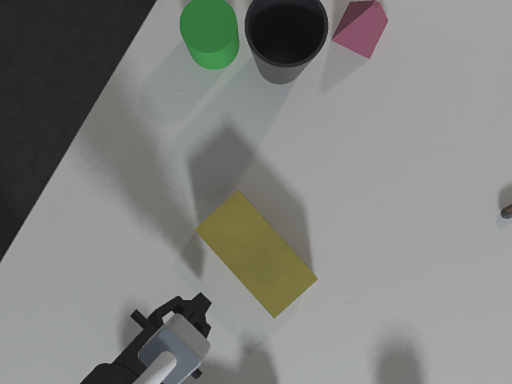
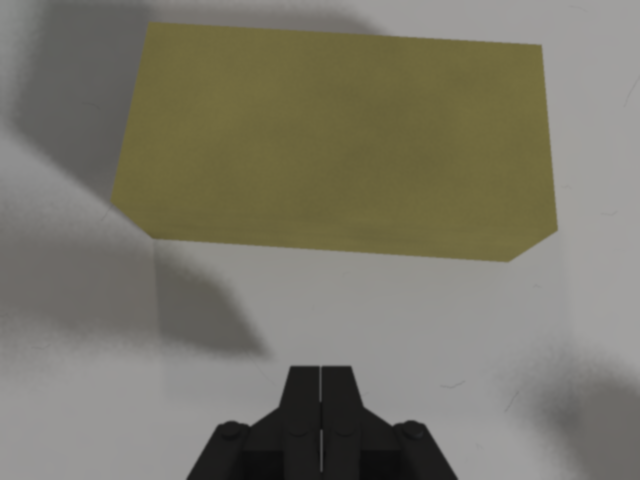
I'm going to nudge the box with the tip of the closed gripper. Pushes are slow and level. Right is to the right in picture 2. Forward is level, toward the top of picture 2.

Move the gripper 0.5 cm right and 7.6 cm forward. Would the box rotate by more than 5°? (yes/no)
no
